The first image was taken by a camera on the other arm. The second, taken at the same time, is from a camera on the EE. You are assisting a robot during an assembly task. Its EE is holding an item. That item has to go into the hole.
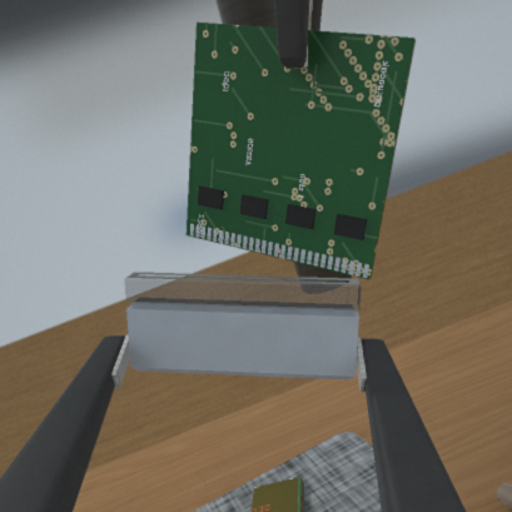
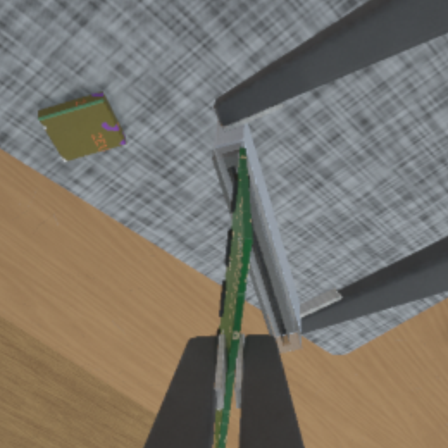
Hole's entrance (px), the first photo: (242, 278)
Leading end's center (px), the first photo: (272, 255)
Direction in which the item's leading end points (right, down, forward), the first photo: [-0.11, 0.91, 0.40]
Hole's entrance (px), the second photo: (260, 262)
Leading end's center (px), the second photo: (230, 254)
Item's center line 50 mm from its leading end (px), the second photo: (231, 354)
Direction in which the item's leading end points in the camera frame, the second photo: [-0.05, -0.49, 0.87]
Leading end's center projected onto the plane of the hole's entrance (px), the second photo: (231, 244)
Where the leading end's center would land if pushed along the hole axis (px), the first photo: (272, 274)
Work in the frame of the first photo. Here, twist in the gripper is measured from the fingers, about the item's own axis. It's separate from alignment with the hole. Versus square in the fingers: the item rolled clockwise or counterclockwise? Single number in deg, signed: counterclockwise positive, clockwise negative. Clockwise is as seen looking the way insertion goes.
-10
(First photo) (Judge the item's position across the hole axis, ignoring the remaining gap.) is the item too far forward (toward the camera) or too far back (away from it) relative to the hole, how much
too far back, 5.4 mm
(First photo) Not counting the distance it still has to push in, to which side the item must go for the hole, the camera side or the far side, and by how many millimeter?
To the camera side, 5.4 mm.
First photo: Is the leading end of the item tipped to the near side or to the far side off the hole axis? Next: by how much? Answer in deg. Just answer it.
Far side, 5°
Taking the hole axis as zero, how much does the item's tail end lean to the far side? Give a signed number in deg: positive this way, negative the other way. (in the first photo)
-5
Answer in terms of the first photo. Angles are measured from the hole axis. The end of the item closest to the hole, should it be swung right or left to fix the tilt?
It should be swung right.
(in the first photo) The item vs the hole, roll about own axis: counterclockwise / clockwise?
Clockwise
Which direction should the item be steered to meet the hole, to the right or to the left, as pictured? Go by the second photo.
It should be steered to the right.
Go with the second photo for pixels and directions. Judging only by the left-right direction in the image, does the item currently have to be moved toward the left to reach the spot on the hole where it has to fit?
No
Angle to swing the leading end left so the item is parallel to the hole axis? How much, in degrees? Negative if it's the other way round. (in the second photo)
-2
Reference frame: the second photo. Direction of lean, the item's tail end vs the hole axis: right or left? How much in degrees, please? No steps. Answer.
Right, 2°
